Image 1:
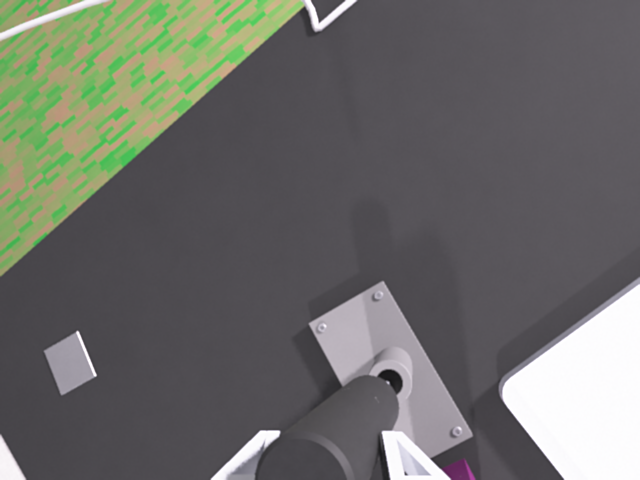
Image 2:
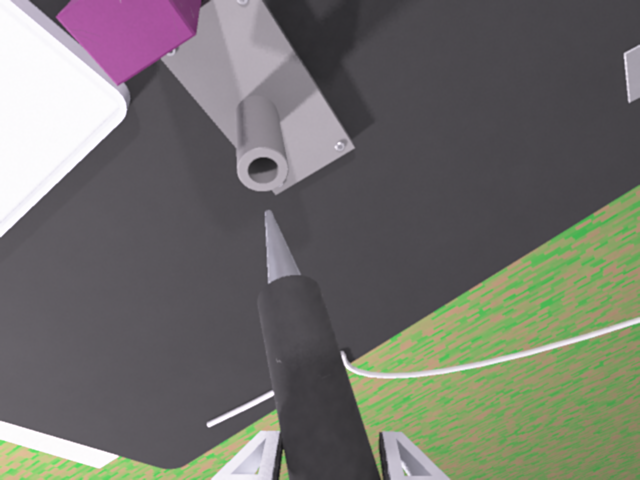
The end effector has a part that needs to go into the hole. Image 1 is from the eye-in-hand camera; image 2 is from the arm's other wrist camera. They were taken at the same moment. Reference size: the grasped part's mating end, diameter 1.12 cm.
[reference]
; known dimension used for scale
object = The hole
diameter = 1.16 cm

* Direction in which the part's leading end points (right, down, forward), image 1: [0.26, 0.14, 0.95]
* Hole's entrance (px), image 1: [389, 382]
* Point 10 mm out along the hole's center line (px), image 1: [388, 387]
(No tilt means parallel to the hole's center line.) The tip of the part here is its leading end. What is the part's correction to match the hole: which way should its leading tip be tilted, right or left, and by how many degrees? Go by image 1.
Left, 4 degrees
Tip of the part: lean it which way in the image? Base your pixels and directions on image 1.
Left
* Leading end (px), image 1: [386, 384]
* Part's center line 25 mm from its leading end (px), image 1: [376, 397]
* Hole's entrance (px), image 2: [263, 170]
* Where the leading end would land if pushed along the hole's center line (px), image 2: [264, 178]
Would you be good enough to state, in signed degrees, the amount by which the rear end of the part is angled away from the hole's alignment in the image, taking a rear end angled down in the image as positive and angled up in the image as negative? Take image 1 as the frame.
-2°
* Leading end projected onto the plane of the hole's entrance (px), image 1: [389, 374]
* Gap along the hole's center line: 21.4 mm
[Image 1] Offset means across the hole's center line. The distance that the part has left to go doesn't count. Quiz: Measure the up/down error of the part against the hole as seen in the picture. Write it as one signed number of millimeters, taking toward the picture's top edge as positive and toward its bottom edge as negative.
+3.5 mm
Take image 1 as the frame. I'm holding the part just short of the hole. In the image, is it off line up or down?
up
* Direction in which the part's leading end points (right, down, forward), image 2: [-0.23, -0.65, 0.73]
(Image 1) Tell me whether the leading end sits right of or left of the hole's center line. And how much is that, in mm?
0.0 mm
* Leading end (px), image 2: [268, 212]
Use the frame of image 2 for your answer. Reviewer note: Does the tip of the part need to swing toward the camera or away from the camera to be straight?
The tip needs to swing 2° away from the camera.
